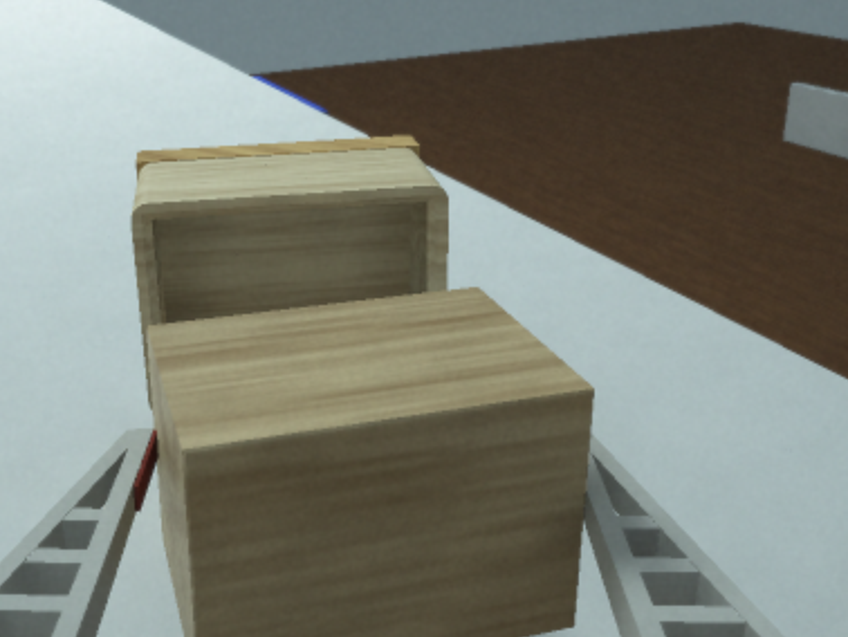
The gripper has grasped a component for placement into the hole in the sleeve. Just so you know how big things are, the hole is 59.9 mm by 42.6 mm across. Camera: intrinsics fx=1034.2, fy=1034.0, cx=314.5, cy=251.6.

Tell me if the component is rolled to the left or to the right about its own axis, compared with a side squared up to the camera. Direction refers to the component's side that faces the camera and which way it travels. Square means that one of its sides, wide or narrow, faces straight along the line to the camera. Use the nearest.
right
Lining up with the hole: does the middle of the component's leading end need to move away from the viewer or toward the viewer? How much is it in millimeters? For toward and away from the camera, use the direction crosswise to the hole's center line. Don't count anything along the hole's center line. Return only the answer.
away, 0.4 mm
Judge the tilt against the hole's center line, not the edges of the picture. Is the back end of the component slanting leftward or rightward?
It slants rightward.
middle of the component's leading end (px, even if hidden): [319, 411]
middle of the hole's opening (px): [295, 304]
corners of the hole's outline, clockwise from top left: [151, 222], [429, 204], [428, 379], [167, 400]
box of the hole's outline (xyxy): [151, 204, 429, 400]
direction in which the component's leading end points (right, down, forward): [-0.26, -0.32, 0.91]
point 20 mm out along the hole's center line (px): [305, 343]
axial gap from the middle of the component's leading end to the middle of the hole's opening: 49.0 mm
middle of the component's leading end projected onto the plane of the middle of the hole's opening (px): [294, 303]
